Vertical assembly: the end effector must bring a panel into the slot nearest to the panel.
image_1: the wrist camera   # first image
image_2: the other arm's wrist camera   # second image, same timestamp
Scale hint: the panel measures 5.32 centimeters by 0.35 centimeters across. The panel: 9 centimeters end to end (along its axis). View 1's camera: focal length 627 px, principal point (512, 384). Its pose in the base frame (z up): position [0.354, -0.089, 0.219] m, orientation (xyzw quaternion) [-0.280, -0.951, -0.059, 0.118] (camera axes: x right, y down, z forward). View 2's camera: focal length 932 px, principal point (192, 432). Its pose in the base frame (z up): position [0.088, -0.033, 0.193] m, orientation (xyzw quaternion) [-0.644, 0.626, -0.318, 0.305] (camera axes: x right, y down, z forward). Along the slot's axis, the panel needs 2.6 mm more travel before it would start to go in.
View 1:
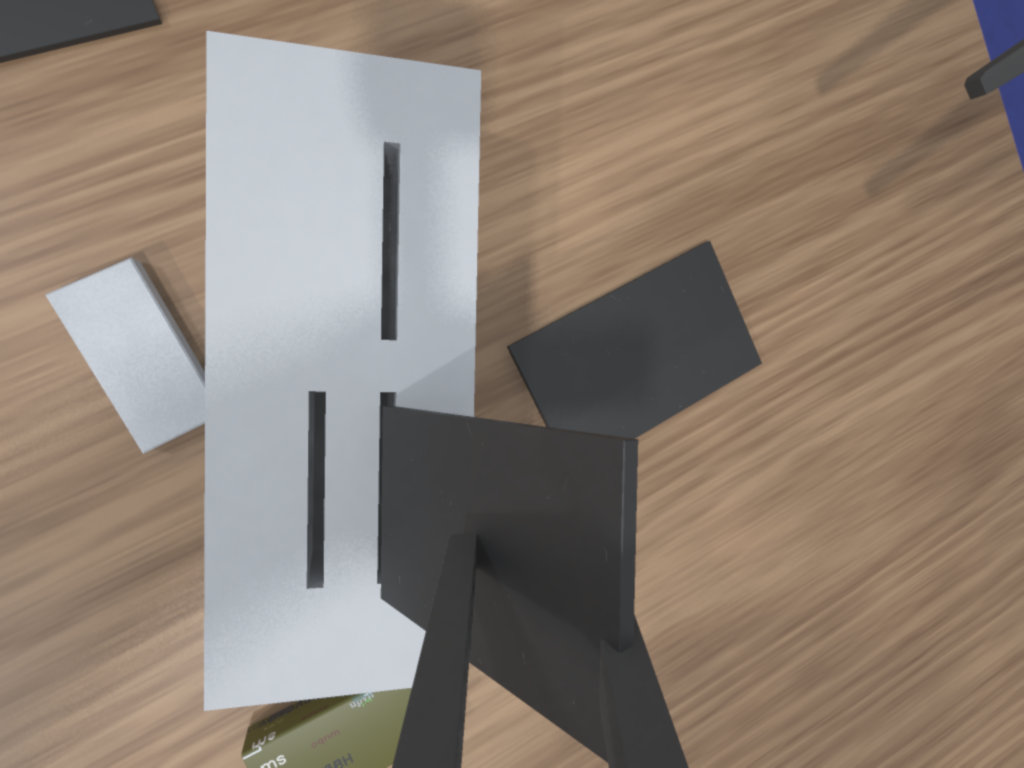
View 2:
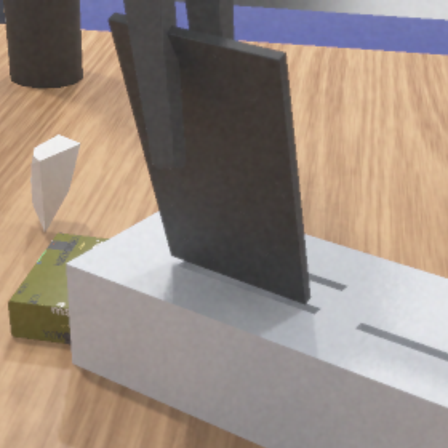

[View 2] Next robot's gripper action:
Tilt the panel's tail end 10 degrees right and 19 degrees away from the camera, pivoting on its leading end. Move the panel 2.8 mm right and 1.6 mm toward the camera. Then push it straight in.
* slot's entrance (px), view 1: (386, 488)
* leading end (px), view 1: (387, 502)
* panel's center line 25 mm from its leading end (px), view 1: (431, 520)
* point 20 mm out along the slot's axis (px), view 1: (391, 504)
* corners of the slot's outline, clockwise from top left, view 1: (379, 391), (396, 391), (393, 582), (377, 584)
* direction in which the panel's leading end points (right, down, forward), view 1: [-0.59, -0.03, 0.80]
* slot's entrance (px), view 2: (246, 286)
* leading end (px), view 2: (238, 276)
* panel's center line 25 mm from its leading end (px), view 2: (228, 221)
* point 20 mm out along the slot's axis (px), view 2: (250, 231)
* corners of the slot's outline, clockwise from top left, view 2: (176, 265), (184, 260), (321, 308), (314, 314)
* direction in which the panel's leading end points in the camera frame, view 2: [0.17, 0.55, 0.82]
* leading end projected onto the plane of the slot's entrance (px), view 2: (238, 283)
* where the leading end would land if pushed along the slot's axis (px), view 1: (386, 499)
